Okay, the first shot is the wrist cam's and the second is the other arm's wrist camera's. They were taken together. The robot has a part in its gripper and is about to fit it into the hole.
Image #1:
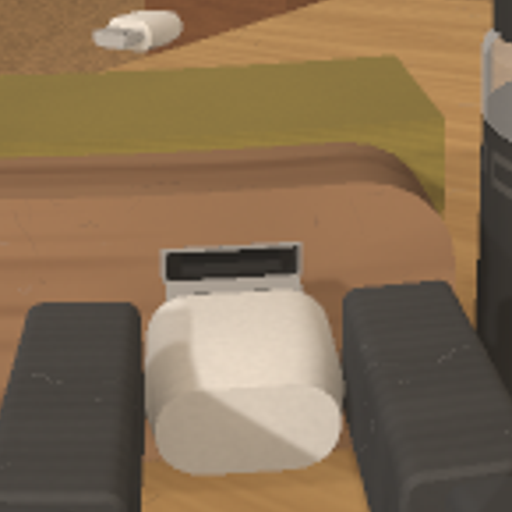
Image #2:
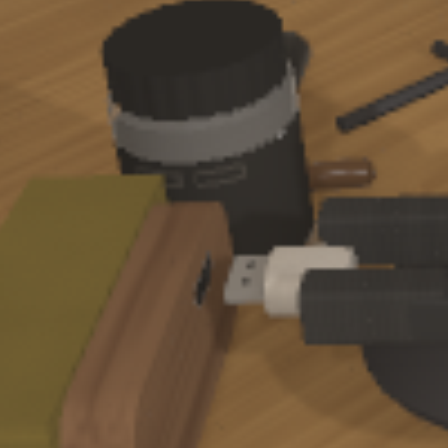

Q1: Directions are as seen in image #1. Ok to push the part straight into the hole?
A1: Yes. It's lined up and straight, so slide it straight in.

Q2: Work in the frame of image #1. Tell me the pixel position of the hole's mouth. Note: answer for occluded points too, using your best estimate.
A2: [232, 270]

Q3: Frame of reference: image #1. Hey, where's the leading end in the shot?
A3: [233, 296]

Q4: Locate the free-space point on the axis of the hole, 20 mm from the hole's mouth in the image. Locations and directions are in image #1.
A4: [241, 357]

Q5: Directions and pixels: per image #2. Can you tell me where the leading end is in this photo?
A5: [230, 282]

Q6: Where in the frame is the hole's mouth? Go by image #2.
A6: [203, 281]

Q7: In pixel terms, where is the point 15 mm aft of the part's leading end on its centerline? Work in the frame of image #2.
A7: [297, 280]

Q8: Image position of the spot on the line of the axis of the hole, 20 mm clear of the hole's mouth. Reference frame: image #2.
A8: [292, 279]

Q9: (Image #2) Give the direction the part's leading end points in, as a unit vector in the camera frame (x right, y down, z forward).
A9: [-0.99, 0.05, 0.15]

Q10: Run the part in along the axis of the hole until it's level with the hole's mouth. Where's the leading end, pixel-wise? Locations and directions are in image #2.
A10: [203, 282]

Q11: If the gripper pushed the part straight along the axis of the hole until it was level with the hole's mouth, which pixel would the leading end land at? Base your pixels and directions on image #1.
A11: [230, 271]
